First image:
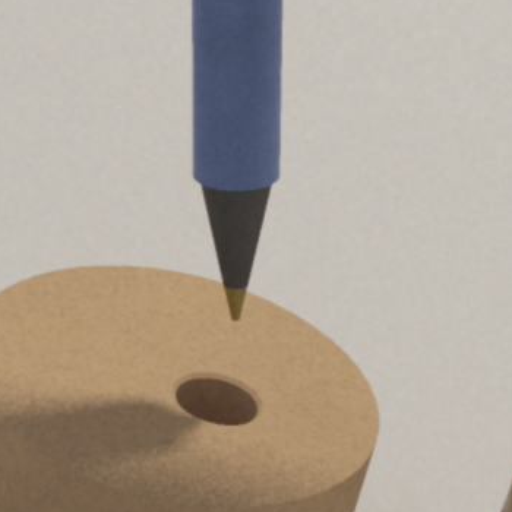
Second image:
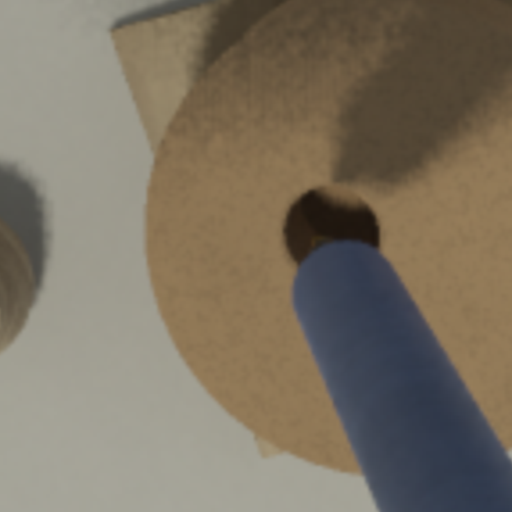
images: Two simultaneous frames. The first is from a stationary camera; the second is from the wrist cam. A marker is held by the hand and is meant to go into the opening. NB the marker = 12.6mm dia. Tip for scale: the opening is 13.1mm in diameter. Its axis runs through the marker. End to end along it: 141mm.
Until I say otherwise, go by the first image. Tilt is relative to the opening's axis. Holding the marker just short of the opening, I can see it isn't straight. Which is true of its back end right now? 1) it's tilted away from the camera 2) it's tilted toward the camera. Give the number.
1

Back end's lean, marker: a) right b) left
b

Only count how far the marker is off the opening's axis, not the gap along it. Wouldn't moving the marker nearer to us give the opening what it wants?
No

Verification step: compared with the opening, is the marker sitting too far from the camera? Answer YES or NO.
NO
